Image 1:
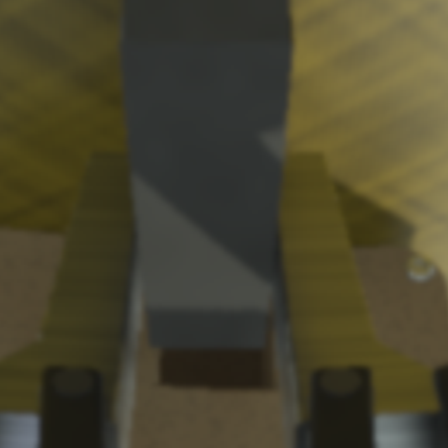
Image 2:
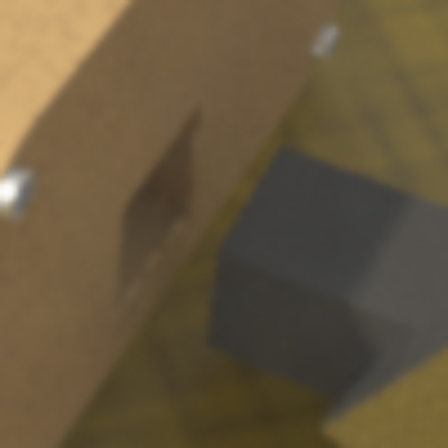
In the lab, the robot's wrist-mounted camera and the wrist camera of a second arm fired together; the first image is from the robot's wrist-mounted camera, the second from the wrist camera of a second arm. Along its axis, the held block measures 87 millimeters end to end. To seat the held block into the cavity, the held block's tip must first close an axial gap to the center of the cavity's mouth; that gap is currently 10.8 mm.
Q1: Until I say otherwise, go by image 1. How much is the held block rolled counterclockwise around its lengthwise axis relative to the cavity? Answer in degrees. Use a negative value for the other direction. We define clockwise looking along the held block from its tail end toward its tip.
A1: 2
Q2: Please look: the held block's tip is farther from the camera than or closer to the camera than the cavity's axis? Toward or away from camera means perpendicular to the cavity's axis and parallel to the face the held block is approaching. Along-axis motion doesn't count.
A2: Farther
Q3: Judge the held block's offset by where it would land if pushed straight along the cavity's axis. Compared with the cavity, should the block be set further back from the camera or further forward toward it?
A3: Further forward
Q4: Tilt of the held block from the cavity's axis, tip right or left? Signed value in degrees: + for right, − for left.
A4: 2
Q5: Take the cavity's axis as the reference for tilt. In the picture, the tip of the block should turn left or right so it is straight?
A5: left
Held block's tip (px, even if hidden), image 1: [206, 302]
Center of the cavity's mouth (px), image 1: [217, 338]
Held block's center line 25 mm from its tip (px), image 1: [206, 237]
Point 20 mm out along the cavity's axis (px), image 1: [223, 294]
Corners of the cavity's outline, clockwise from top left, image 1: [163, 289], [274, 293], [274, 388], [157, 384]
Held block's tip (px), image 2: [241, 246]
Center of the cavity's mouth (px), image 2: [158, 211]
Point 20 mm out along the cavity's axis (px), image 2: [302, 273]
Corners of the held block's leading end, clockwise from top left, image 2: [278, 148], [263, 242], [206, 341], [218, 250]
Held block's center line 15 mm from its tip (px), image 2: [352, 289]
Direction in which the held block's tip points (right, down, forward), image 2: [-0.89, -0.38, 0.24]
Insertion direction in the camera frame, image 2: [-0.87, -0.41, 0.27]
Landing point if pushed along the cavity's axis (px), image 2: [165, 213]
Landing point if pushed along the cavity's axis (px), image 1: [204, 325]
